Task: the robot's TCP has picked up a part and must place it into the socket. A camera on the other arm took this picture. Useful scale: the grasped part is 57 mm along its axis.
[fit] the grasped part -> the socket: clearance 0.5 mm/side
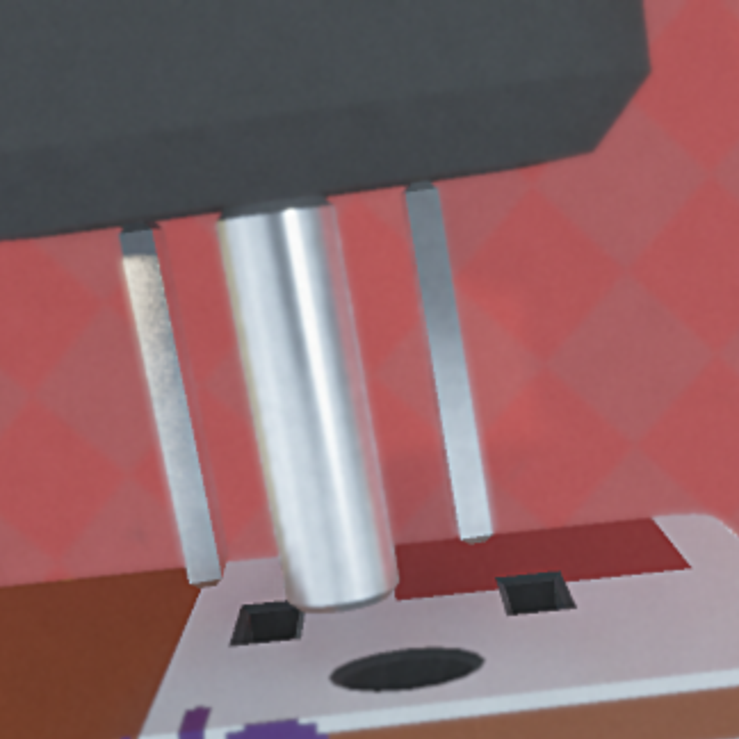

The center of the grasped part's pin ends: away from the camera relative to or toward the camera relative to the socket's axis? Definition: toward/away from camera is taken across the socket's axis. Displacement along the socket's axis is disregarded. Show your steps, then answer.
Tip at (344, 574), socket at (404, 633)
Gap along the axis ≈ 2.6 mm
Pushed straight in, it lands at (351, 629)
Its miss has a component of 10.4 px away from the camera
Scale that way ≈ 5.45 px/mm
Offset = 10.4 / 5.45 = 1.9 mm
Final answer: Away

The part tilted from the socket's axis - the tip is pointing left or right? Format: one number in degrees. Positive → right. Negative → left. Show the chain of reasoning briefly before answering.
Tip at (344, 574)
20 mm back along its center line: (261, 118)
If it were straight, that would be at (285, 115)
The difference has a component of 24.7 px left
At about 23.83 px/mm, that's 24.7 / 23.83 = 1.0 mm
Its tail end leans asin(1.0 / 20) = 3° that way, so its tip points right
Final answer: +3

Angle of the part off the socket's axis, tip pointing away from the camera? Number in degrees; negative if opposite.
-1

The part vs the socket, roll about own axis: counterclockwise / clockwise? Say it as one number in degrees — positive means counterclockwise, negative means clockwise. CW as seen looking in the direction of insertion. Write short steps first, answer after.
Across its tip, its midline runs from (188, 600) to (497, 549)
Matched to the socket, that would run from (188, 599) to (497, 550)
So it's rolled about 2° counterclockwise
Final answer: +2

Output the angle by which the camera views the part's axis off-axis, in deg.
79

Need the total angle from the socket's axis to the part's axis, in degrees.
3
